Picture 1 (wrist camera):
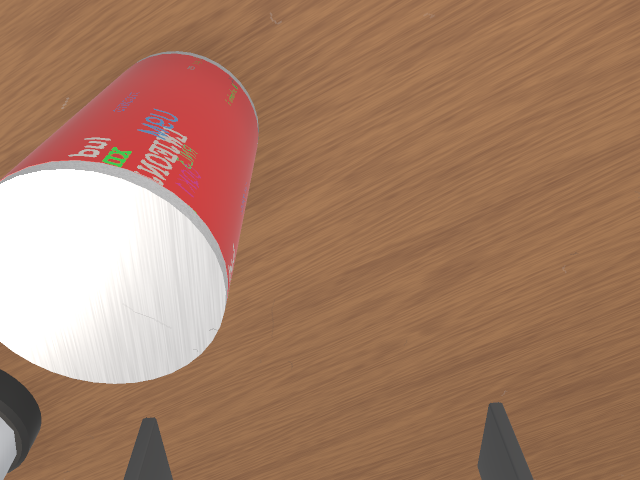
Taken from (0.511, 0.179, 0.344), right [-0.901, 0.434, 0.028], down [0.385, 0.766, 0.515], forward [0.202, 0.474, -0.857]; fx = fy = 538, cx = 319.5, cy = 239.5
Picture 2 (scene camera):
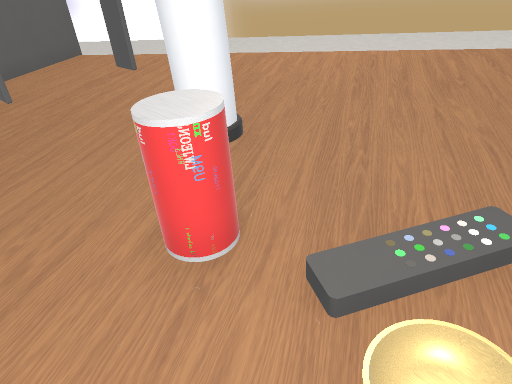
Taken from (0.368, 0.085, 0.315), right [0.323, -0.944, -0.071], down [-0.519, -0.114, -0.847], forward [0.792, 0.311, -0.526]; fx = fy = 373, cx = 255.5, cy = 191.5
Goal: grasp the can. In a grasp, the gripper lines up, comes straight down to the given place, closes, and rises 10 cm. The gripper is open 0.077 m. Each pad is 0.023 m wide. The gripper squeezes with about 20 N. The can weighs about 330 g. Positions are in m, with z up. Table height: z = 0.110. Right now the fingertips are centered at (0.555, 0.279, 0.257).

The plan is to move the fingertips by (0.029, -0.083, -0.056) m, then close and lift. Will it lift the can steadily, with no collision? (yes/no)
no

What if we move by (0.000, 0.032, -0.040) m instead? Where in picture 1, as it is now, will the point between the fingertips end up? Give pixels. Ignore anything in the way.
(361, 397)

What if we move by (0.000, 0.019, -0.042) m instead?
(344, 368)
